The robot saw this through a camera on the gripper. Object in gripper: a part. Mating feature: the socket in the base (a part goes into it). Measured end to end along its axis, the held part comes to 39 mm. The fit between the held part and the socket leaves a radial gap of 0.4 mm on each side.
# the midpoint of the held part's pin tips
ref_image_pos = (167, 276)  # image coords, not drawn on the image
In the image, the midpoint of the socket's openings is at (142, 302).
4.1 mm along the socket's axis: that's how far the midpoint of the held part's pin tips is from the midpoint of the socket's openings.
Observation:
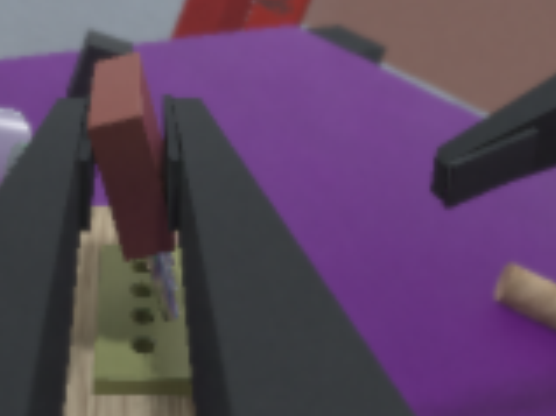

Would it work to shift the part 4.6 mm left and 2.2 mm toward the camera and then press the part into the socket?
No. Tilt the part's tail end 15 degrees right, pivoting on its leading end. Then make that move, and push it straight in.
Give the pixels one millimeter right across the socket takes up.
5.3
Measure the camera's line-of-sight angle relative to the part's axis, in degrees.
58 degrees
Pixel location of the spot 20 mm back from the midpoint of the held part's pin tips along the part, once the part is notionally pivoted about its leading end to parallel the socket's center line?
(170, 179)
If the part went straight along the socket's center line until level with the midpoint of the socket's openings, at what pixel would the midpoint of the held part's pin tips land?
(167, 296)
